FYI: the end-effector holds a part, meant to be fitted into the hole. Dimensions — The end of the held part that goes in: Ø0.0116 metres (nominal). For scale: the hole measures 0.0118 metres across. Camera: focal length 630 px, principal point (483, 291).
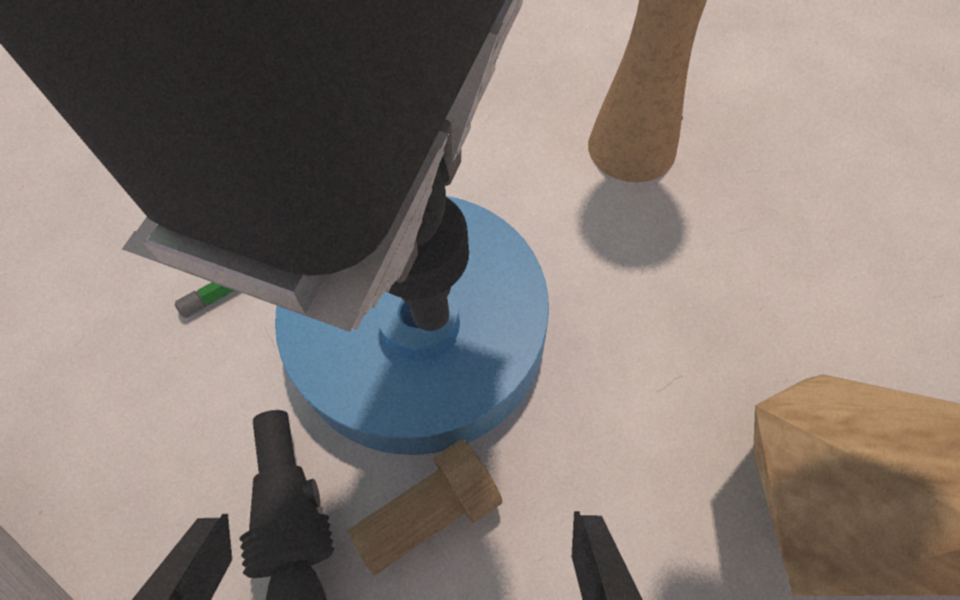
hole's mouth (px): (417, 310)
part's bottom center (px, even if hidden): (431, 314)
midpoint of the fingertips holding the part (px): (401, 207)
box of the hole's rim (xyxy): [399, 295, 435, 326]
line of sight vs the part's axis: 26°
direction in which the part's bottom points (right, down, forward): [0.02, 0.46, 0.89]
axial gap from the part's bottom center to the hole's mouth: 10.0 mm
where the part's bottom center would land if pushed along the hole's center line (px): (434, 328)
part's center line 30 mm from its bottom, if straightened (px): (420, 265)
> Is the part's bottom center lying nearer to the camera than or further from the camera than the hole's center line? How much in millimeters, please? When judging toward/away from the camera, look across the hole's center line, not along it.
nearer, 7.8 mm
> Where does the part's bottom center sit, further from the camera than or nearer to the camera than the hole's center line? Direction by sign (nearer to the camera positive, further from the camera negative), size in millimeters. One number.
+7.8
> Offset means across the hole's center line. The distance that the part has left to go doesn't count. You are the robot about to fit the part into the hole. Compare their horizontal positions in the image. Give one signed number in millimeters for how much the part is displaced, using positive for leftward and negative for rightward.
-3.9 mm
